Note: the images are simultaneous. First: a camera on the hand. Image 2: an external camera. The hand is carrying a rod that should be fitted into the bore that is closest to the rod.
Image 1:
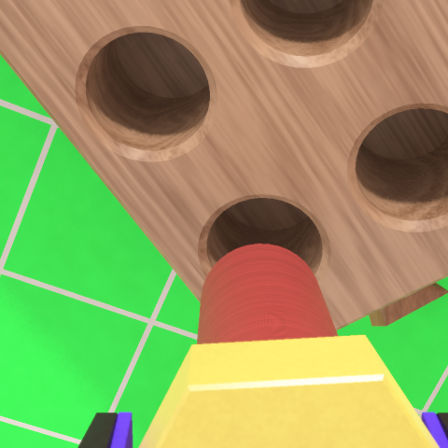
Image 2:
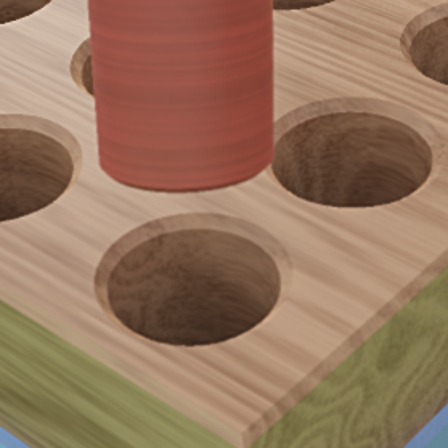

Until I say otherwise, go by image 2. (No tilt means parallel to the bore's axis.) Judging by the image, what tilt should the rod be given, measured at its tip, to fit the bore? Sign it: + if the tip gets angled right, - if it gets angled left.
2°
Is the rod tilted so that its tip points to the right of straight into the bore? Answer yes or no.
no
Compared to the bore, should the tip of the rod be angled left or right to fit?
Right.
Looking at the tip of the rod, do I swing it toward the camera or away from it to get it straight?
Away
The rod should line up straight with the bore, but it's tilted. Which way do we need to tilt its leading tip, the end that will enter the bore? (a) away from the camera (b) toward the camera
a
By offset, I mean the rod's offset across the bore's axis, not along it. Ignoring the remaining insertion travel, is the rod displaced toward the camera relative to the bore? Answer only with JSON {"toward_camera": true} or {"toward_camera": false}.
{"toward_camera": false}
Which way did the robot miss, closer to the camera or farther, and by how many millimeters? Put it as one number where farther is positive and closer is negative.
+1 mm
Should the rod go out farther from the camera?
No
